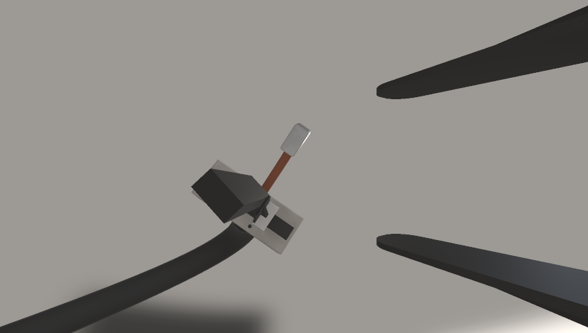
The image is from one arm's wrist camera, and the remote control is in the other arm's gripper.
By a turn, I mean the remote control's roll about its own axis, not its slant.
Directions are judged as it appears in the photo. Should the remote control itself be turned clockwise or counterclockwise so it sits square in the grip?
Counterclockwise

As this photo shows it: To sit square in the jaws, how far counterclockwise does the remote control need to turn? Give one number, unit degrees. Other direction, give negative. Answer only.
12

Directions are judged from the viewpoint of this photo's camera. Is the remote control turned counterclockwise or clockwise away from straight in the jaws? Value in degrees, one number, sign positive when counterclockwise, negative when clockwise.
-12
